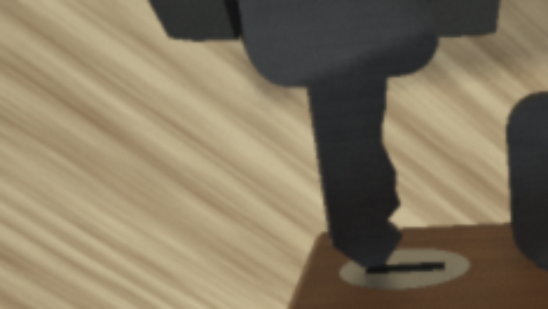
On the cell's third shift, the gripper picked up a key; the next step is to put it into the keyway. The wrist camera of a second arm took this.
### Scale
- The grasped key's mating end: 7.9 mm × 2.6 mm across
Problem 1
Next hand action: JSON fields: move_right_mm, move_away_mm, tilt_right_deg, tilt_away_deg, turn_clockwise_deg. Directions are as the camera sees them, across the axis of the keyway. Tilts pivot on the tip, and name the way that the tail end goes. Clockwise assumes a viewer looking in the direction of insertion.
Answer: {"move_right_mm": 3.5, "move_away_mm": -0.2, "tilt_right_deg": 1, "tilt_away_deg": 8, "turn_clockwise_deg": 15}
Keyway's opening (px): [405, 268]
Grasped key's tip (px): [371, 261]
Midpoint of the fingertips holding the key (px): [341, 8]
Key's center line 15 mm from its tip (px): [354, 127]
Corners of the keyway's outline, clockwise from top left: [366, 265], [444, 261], [444, 270], [364, 275]
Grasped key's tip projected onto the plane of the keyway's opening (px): [372, 270]
